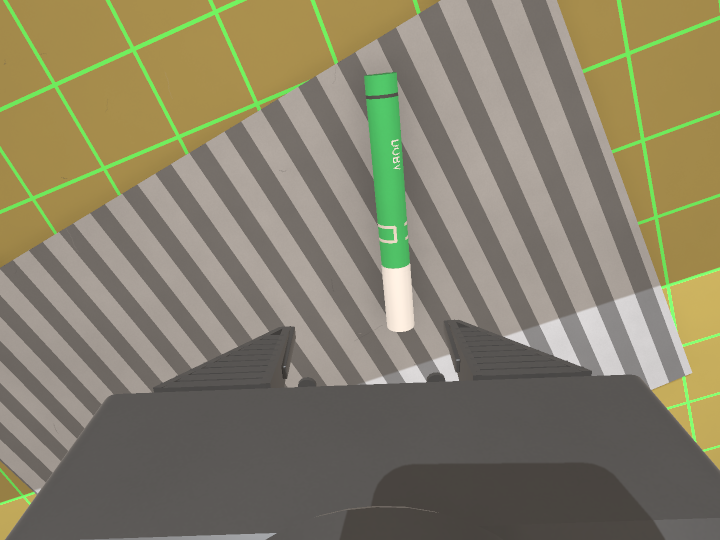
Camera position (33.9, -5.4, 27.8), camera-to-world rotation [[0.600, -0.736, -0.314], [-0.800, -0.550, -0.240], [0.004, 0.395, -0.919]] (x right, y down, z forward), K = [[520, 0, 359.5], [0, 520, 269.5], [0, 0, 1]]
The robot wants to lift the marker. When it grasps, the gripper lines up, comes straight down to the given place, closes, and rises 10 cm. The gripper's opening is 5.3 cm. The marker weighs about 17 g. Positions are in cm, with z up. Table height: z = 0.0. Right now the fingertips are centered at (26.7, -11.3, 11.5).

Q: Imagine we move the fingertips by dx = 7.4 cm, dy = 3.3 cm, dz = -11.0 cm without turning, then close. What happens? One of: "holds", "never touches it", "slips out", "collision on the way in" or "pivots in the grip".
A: holds

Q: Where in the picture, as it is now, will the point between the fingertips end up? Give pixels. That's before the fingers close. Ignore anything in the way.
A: (402, 76)

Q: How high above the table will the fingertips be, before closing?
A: 0.5 cm

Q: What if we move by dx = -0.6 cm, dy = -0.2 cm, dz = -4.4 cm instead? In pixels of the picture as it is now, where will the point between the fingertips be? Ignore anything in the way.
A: (362, 290)

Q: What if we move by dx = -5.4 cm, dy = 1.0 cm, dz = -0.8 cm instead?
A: (267, 400)

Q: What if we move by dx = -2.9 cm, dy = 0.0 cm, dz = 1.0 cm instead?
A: (320, 399)

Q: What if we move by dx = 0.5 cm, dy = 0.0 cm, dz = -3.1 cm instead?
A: (375, 281)
